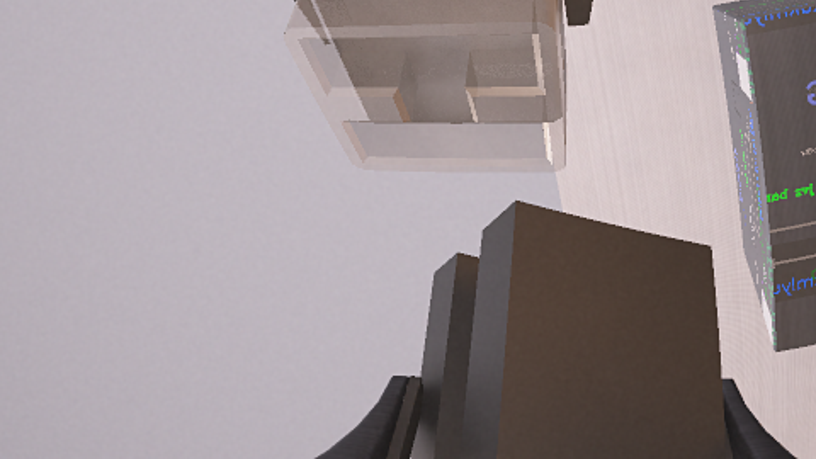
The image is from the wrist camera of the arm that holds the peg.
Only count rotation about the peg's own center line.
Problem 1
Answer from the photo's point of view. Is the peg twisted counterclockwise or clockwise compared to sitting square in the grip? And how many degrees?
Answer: clockwise, 29°

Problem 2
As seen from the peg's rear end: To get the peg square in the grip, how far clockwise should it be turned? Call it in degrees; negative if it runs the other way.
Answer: -29

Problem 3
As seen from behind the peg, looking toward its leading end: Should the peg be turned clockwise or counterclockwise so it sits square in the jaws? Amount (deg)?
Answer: counterclockwise, 29°

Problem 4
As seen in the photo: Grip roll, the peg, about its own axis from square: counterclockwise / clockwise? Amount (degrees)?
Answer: clockwise, 29°
